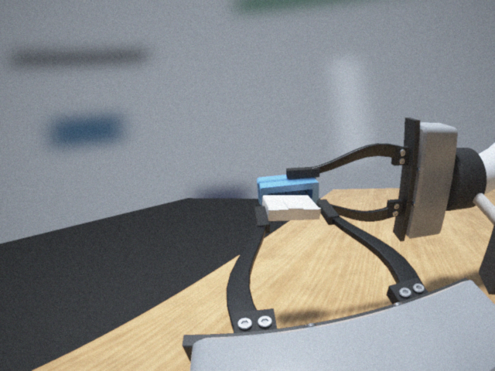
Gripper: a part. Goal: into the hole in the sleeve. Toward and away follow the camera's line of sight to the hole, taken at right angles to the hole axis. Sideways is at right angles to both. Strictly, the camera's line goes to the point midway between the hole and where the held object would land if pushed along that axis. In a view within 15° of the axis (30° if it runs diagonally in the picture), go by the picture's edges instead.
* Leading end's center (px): (285, 200)
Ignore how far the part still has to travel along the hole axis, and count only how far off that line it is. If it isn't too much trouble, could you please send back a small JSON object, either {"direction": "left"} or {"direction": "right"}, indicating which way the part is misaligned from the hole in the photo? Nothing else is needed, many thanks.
{"direction": "left"}
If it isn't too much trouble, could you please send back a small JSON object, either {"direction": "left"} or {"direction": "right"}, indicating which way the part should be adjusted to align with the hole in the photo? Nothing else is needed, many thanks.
{"direction": "right"}
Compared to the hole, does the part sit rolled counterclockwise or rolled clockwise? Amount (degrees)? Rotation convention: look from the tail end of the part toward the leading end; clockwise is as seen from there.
Clockwise, 8.4°
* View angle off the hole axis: 25.8°
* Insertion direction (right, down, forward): [-0.05, -0.35, 0.94]
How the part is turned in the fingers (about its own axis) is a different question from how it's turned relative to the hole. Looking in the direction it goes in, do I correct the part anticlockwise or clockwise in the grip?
anticlockwise
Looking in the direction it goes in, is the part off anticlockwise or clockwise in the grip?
clockwise
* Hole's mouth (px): (290, 196)
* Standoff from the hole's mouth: 7.5 mm
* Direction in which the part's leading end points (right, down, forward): [-0.13, -0.34, 0.93]
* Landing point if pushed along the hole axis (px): (283, 196)
